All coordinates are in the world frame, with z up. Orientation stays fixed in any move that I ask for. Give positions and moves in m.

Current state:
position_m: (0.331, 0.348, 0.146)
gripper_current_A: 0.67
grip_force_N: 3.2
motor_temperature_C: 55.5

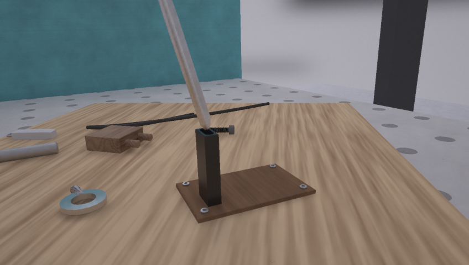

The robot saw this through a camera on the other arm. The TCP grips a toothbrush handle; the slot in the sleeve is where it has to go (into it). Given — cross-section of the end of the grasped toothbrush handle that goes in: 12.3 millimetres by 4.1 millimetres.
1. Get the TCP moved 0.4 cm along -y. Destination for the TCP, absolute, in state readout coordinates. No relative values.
(0.331, 0.344, 0.146)
